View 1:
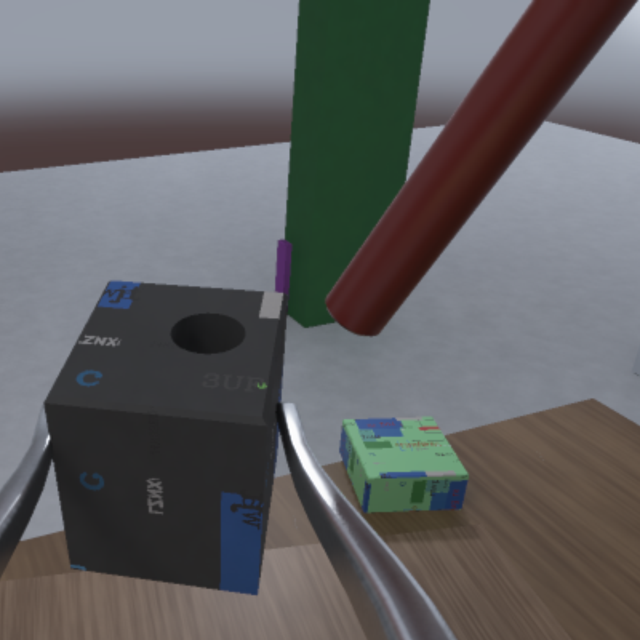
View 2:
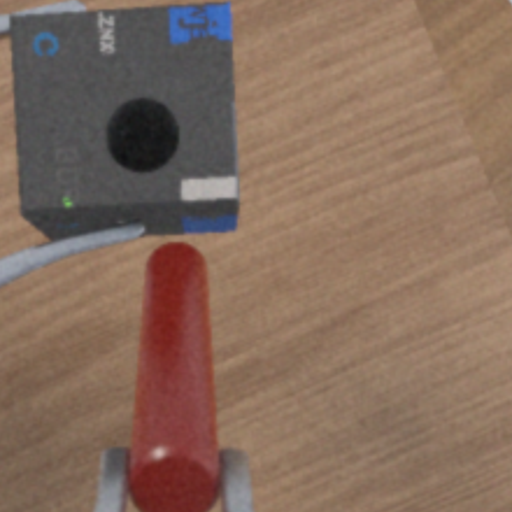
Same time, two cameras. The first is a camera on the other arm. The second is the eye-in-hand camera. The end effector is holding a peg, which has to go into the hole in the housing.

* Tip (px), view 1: [351, 317]
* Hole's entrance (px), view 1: [208, 332]
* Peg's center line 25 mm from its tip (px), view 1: [421, 221]
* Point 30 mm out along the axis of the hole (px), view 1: [207, 201]
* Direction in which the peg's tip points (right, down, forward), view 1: [-0.39, 0.68, 0.61]
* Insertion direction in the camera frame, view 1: [0.04, 0.80, 0.60]
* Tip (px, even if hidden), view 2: [176, 270]
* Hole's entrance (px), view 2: [142, 135]
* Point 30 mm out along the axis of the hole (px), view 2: [132, 102]
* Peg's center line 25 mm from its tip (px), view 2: [175, 315]
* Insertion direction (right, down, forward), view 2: [0.04, -0.04, 1.00]
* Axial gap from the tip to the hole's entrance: 2.9 mm
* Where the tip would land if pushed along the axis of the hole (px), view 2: [176, 271]
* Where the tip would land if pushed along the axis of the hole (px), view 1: [349, 329]

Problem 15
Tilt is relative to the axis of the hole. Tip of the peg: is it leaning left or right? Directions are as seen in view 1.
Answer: Left.

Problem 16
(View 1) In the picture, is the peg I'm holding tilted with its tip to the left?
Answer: Yes

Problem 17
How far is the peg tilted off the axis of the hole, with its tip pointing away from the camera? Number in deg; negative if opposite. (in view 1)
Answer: 1

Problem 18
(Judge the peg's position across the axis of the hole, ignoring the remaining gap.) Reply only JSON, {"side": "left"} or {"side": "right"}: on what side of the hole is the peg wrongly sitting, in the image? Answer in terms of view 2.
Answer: {"side": "right"}

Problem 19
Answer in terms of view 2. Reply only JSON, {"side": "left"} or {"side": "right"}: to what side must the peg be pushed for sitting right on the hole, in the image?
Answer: {"side": "left"}
